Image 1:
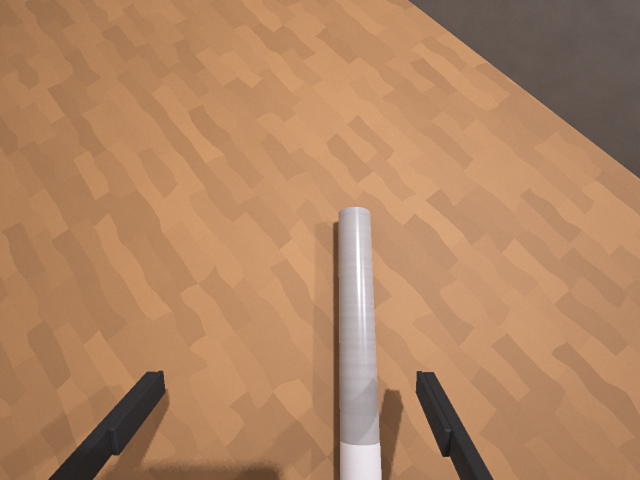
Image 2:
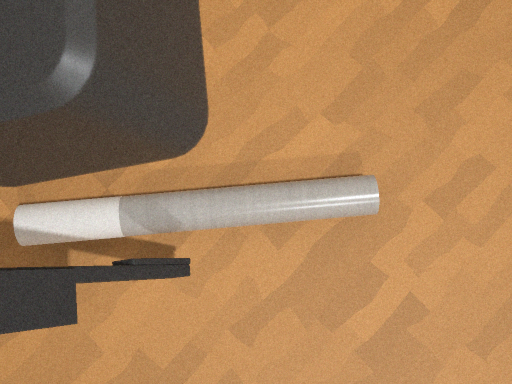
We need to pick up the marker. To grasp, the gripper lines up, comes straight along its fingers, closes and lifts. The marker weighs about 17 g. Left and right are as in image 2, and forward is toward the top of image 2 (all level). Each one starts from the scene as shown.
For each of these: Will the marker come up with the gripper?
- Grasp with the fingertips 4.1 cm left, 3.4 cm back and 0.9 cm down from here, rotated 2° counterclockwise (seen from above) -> No
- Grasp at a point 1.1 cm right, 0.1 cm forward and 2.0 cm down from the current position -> Yes
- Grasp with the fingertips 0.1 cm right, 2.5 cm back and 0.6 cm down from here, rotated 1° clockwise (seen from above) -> No
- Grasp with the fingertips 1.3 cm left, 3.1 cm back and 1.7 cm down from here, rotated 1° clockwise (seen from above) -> Yes
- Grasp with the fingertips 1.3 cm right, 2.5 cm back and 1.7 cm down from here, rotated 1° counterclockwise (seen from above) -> Yes
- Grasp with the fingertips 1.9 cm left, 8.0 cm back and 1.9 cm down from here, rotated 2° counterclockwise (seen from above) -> No
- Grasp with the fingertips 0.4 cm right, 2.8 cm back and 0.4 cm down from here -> No
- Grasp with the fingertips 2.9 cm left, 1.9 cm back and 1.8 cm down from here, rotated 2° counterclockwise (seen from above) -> Yes
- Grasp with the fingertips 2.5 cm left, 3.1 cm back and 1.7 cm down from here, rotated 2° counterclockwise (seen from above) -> Yes
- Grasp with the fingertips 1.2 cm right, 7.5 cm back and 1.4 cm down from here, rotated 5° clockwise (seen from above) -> No
